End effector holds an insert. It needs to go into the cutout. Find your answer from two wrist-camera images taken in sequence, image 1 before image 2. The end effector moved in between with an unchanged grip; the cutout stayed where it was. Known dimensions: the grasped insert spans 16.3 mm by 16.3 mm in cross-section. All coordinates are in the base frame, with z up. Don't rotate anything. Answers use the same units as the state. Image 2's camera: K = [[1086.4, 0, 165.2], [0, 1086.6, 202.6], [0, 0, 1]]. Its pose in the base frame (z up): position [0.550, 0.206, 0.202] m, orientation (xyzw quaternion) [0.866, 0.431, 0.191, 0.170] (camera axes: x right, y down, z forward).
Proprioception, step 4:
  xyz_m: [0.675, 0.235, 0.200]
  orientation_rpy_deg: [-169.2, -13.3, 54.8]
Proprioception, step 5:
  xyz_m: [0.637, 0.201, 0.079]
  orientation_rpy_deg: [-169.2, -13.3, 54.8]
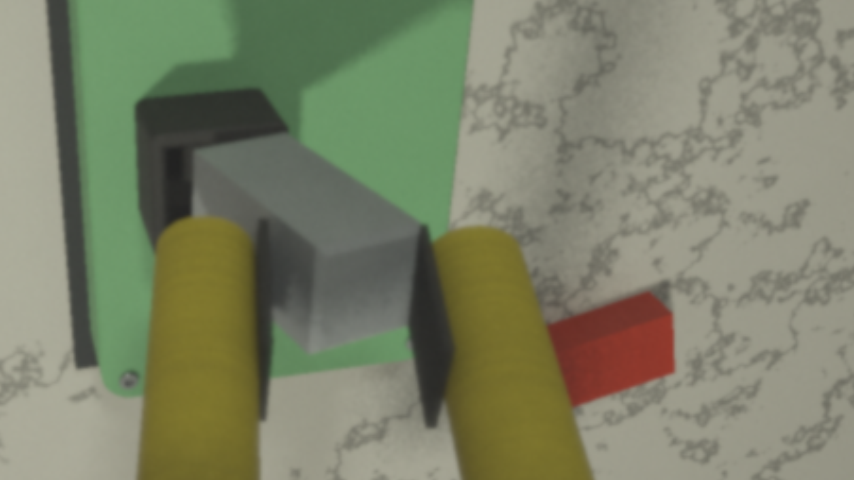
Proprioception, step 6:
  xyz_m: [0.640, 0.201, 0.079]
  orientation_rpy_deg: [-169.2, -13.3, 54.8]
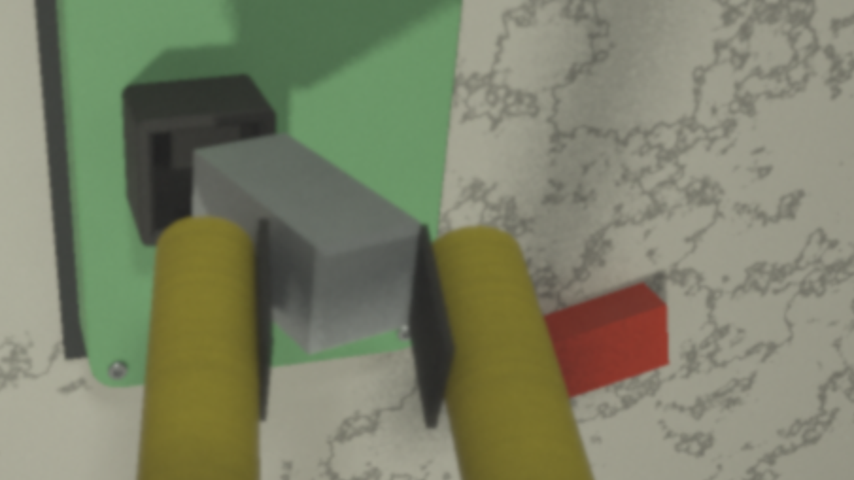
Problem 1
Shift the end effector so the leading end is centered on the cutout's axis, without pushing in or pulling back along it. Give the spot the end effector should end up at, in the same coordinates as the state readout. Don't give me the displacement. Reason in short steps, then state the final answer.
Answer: Now at [0.640, 0.201, 0.079]
Move by [0.004, -0.004, 0.000]
x: 0.640 + 0.004 = 0.644
y: 0.201 - 0.004 = 0.197
z: 0.079 + 0.000 = 0.079
Answer: [0.644, 0.197, 0.079]
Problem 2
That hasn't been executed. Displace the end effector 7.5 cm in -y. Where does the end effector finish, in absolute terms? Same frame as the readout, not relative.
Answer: [0.640, 0.126, 0.079]
